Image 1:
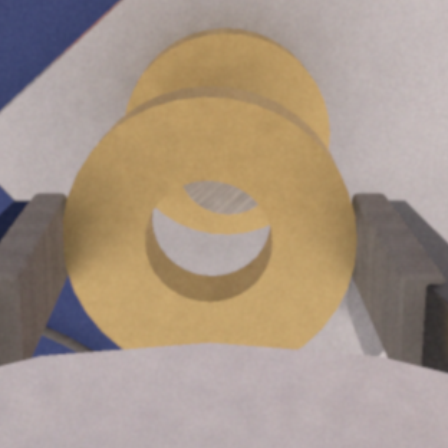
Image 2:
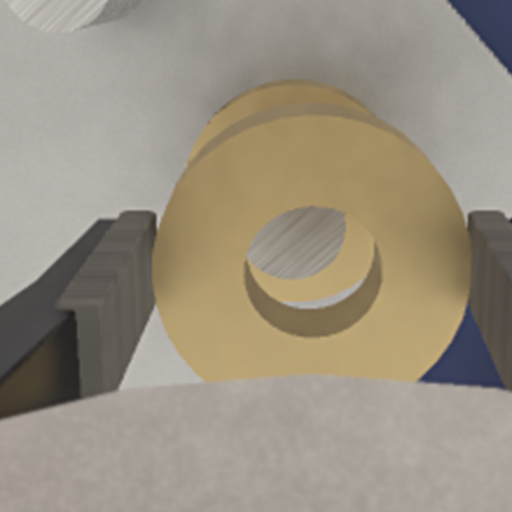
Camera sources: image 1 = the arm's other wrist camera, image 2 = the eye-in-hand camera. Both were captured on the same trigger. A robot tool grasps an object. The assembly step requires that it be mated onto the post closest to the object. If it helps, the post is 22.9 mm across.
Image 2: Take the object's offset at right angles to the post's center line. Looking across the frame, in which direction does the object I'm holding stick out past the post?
To the right.
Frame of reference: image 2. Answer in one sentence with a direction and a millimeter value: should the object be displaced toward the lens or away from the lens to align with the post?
It should be displaced 3.7 mm away from the lens.
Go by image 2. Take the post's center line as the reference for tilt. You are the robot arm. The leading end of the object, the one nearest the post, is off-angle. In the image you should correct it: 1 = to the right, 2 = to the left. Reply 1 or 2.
1
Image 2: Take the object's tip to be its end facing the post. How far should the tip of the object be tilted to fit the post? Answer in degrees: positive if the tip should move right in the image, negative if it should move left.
+3°
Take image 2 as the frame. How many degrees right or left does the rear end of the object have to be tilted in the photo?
3° left.
